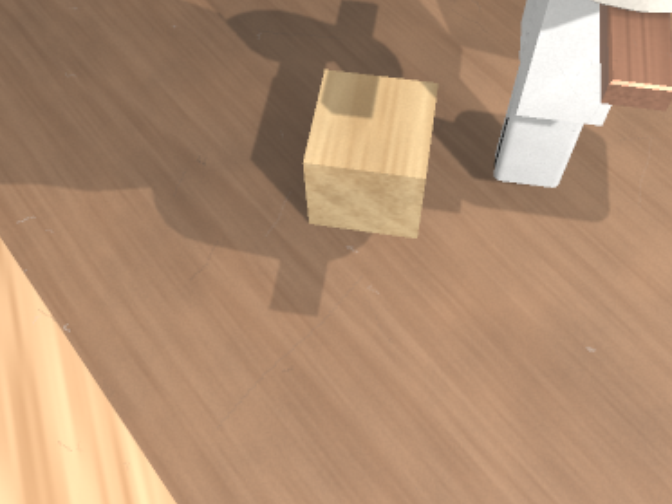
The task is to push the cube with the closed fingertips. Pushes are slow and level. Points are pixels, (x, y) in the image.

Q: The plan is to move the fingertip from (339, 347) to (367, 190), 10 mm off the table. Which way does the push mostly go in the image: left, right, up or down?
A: up

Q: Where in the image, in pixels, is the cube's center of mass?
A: (371, 155)

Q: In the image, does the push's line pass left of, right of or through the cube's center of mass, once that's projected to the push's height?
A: Through it

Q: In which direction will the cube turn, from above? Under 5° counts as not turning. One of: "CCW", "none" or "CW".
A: none
